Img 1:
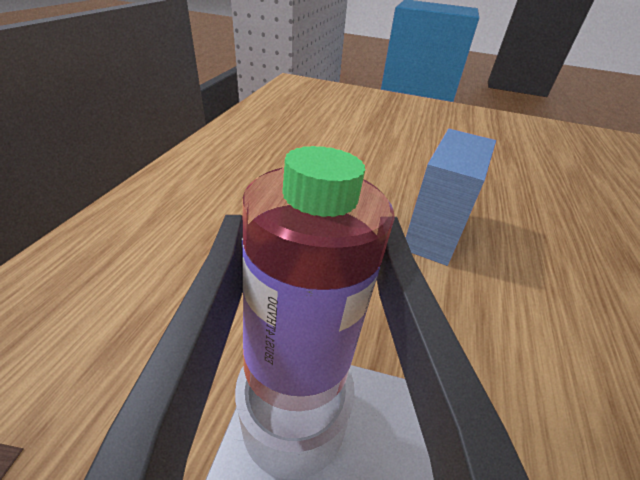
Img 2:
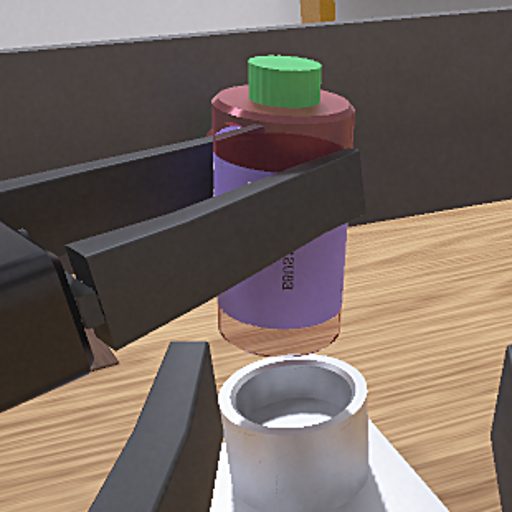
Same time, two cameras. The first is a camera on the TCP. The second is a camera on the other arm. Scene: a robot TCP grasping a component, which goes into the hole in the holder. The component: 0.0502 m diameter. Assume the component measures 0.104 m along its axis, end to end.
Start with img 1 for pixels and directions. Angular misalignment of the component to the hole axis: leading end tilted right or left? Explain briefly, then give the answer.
Leading end at (296, 362)
50 mm back along its center line: (307, 287)
If it were straight, that would be at (299, 295)
The difference has a component of 7.7 px right
At about 2.54 px/mm, that's 7.7 / 2.54 = 3.0 mm
Its tail end leans asin(3.0 / 50) = 3° that way, so its leading end points left
So: Left
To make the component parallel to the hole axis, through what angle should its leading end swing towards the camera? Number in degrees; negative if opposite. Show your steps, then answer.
If it were straight, the component would be seen about 30° from end-on
It's seen about 35° from end-on
Its tail end leans 35 - 30 = 5° away from the camera, so its leading end points towards the camera
So: -5
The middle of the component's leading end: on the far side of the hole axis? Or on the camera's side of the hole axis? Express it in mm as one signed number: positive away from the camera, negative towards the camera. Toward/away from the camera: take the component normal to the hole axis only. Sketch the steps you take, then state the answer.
Img 1: leading end at (296, 362), hole at (295, 386)
Img 2: leading end at (279, 329), hole at (293, 391)
Let g be the gap along the axis, d the offset away from img 1's camera, and s the offset to the right in img 1
s ≈ -0.2 mm
In img 1 it looks 10.8 mm out along the axis: 0.44 g + 0.9 d = 10.8
In img 2 it looks 25.9 mm out along the axis: 0.84 g + 0.29 d - 0.45 s = 25.9
Solving: g = 32.0 mm, d = -3.6 mm
So: -3.6
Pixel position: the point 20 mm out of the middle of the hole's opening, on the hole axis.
(296, 367)
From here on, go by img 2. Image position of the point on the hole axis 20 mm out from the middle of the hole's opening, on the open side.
(289, 351)
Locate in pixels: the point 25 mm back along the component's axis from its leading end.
(280, 274)
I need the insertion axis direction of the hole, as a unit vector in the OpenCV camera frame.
[0.02, 0.83, 0.55]
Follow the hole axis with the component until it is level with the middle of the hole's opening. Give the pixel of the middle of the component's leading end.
(286, 394)
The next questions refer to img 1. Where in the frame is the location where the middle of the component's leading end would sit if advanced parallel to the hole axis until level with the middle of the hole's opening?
(295, 393)
